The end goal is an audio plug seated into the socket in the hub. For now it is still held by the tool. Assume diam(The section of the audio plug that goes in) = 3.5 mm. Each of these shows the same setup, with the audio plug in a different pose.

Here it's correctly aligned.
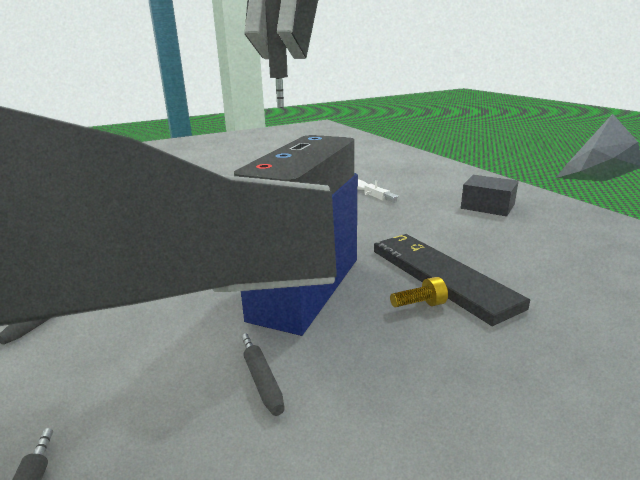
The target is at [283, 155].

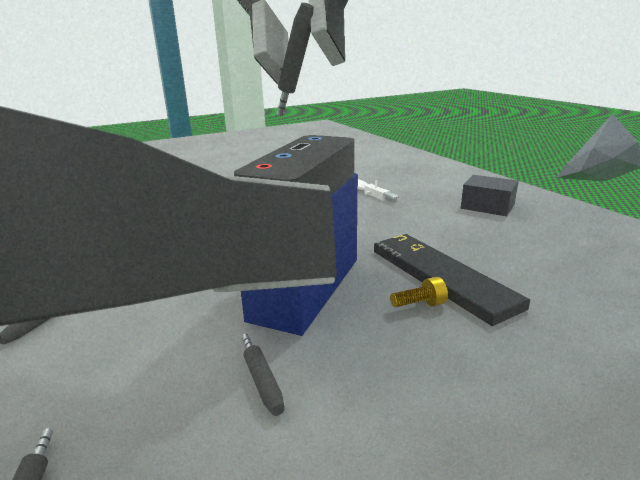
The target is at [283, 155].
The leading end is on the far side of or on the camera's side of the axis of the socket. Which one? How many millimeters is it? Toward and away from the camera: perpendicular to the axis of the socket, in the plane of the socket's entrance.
2.9 mm to the far side

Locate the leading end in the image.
[279, 115]

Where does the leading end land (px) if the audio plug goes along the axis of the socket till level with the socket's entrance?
[282, 154]

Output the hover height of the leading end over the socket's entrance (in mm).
19.8

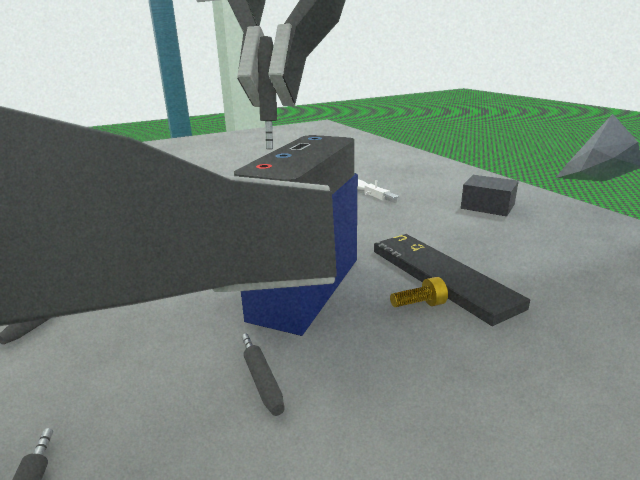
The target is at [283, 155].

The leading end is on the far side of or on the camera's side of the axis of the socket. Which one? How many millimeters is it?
3.4 mm to the camera's side

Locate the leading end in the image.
[269, 149]

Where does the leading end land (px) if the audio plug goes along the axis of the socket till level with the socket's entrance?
[270, 158]

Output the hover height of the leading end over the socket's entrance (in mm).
4.3

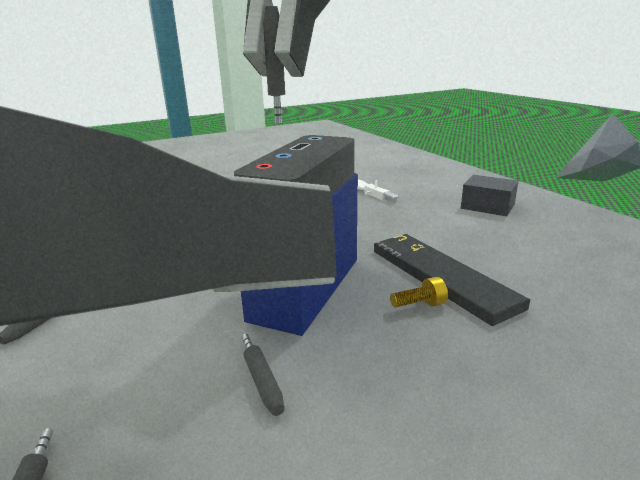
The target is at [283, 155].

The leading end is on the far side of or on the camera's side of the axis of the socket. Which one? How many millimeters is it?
1.9 mm to the far side

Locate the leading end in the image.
[278, 123]

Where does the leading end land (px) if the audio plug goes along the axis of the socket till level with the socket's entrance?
[280, 154]

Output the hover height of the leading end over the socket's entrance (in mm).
15.7

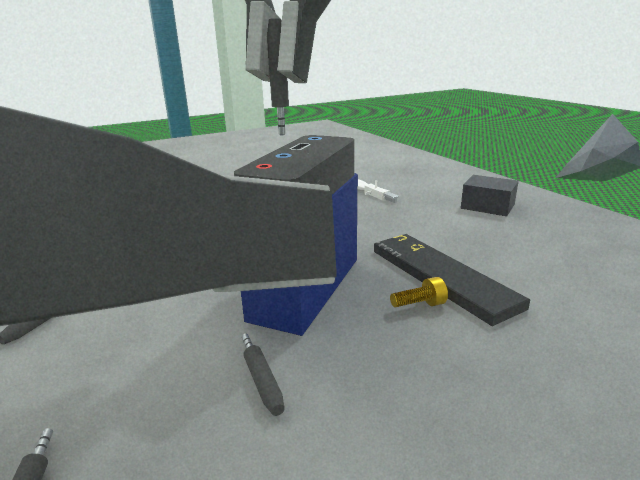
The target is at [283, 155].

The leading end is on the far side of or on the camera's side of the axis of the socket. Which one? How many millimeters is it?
0.1 mm to the camera's side

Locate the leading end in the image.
[282, 134]

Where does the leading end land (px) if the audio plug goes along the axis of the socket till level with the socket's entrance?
[283, 155]

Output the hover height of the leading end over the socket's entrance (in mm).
10.6

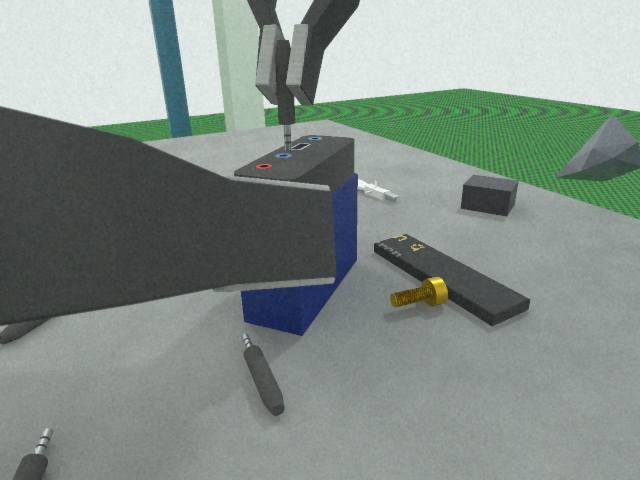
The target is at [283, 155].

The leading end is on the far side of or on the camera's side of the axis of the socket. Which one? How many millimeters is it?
2.5 mm to the far side

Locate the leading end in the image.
[288, 151]

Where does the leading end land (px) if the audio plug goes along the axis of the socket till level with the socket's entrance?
[288, 154]

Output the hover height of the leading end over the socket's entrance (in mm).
1.7

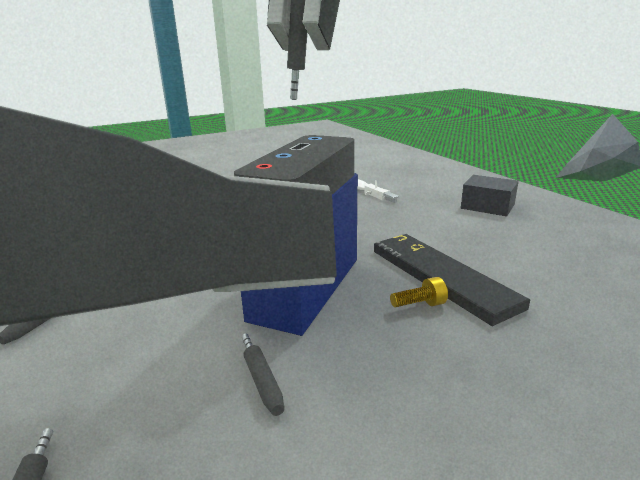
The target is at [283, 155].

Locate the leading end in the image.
[293, 99]

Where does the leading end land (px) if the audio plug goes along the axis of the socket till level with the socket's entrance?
[296, 155]

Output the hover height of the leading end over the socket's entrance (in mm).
27.4

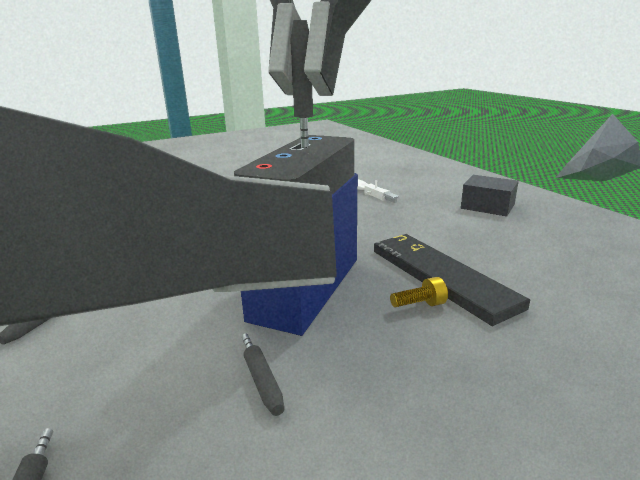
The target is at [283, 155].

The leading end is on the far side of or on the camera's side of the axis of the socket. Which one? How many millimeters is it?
23.4 mm to the camera's side

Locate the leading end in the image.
[304, 147]

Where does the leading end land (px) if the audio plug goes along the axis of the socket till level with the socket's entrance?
[305, 167]

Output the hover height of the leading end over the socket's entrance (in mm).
9.4
